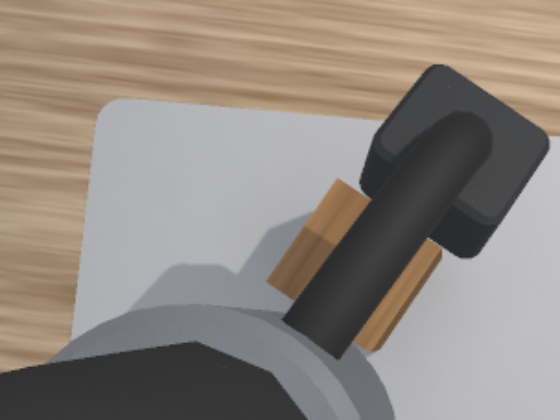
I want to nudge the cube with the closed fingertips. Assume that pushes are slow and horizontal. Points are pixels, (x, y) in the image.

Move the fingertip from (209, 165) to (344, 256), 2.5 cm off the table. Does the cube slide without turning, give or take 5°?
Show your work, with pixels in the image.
In the image, it goes mostly right.
The center of mass is at (360, 268).
The push's line passes through the center of mass.
Pushing right, through the center of mass, slides it with almost no turn.
Answer: Yes.
